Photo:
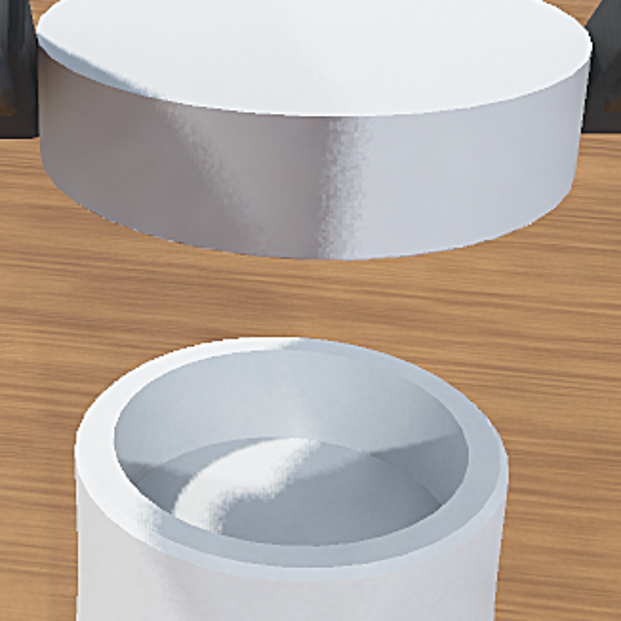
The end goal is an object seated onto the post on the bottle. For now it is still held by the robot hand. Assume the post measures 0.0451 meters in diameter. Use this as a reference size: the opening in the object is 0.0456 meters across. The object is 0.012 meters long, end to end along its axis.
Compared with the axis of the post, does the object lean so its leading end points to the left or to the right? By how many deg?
0°

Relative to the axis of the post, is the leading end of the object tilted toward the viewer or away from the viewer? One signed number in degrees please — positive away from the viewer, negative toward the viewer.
0

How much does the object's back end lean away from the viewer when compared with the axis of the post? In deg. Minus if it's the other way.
0

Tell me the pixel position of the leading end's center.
[302, 149]

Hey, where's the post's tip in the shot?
[288, 436]

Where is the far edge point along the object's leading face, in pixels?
[305, 69]

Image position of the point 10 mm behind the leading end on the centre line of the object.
[306, 47]

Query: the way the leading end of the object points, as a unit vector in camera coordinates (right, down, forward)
[0.01, 0.91, 0.41]

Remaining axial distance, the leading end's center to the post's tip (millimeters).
32.4 mm

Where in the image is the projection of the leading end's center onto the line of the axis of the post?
[300, 149]

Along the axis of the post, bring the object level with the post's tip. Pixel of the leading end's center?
[290, 436]

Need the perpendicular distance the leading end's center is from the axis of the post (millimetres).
0.2 mm
